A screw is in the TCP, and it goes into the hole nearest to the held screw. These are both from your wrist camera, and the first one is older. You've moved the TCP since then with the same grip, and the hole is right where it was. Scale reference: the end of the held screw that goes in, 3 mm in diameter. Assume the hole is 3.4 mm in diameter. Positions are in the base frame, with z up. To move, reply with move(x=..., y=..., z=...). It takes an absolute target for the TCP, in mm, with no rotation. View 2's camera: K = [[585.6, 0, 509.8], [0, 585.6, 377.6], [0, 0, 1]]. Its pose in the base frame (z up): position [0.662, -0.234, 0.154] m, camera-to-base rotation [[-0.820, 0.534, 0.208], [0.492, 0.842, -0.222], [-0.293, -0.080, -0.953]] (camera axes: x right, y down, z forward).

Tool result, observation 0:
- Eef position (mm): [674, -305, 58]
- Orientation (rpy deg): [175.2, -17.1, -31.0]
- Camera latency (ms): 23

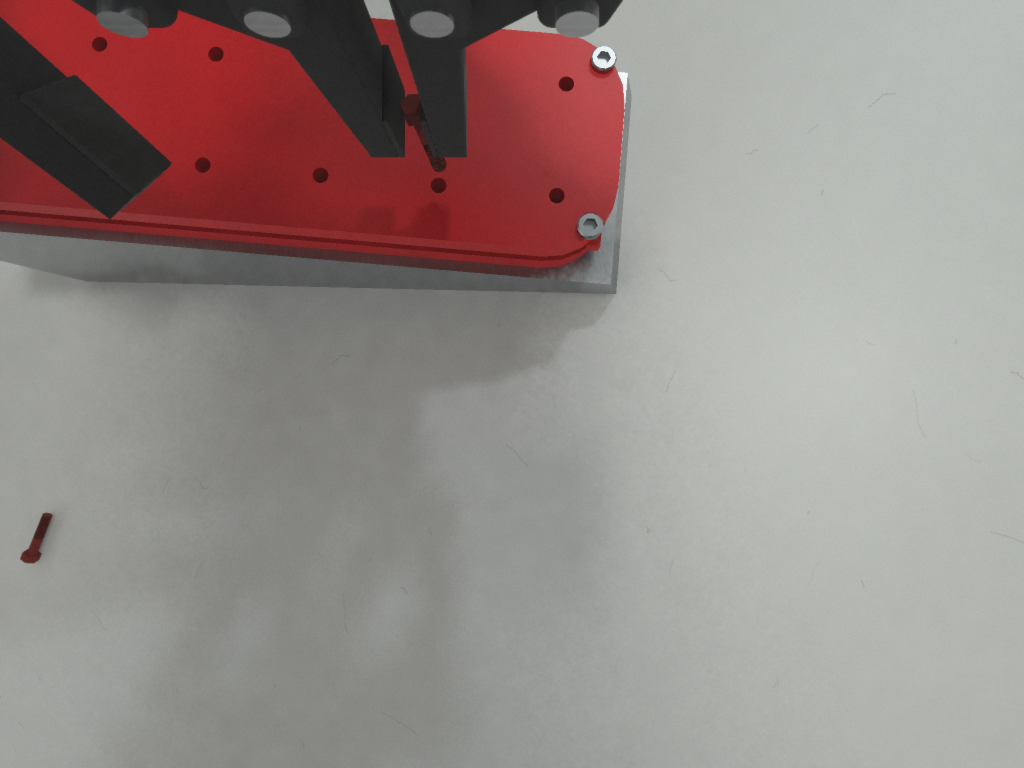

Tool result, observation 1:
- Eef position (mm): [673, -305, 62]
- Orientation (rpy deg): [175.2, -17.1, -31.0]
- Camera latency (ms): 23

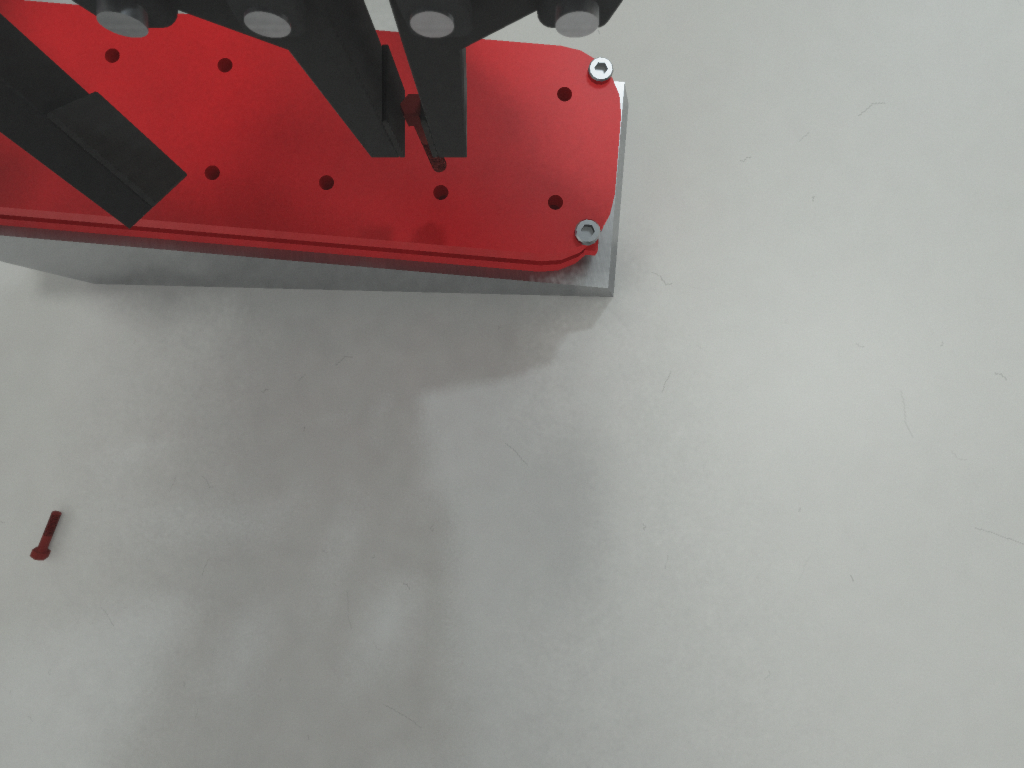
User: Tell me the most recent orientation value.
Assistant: [175.2, -17.1, -31.0]
